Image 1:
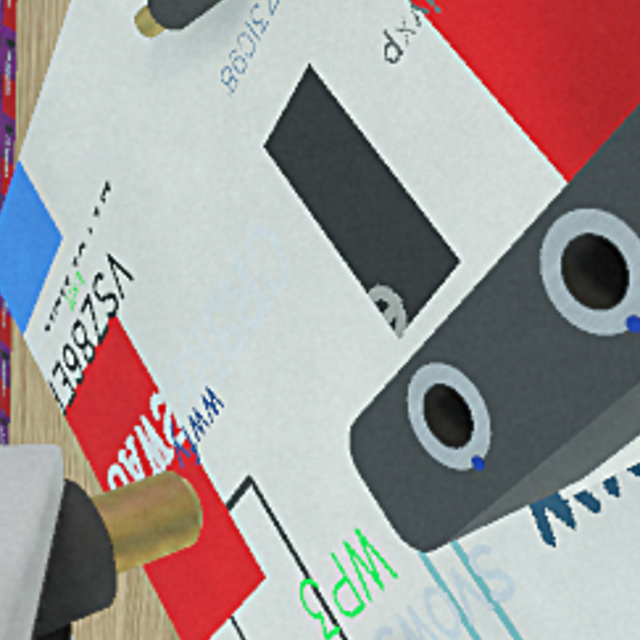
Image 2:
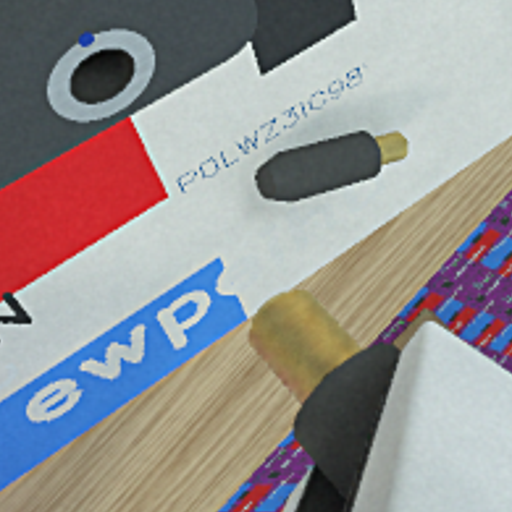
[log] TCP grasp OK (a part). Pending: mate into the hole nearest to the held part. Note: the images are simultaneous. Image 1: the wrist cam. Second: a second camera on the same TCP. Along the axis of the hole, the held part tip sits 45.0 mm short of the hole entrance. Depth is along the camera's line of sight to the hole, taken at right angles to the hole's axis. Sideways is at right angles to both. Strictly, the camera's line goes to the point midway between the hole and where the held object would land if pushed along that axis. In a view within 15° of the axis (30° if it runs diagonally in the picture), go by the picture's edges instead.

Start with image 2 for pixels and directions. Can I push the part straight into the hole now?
No. Move the part 2 mm right and 1 mm towards the camera. Then guide it straight in.
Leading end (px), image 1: (187, 504)
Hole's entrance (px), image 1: (447, 416)
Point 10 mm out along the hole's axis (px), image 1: (396, 436)
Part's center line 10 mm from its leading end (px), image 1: (114, 531)
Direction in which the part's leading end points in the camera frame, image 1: [0.85, -0.20, 0.49]
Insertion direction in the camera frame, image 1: [0.83, -0.19, 0.52]
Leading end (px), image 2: (274, 311)
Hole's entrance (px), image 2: (102, 76)
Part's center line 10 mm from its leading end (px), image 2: (325, 369)
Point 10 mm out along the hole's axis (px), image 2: (139, 119)
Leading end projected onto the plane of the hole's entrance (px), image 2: (90, 89)
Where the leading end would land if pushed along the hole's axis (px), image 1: (451, 402)

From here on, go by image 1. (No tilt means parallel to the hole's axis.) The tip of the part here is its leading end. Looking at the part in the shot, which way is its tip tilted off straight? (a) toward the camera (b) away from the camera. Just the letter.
a

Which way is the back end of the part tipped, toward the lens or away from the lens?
Away from the lens
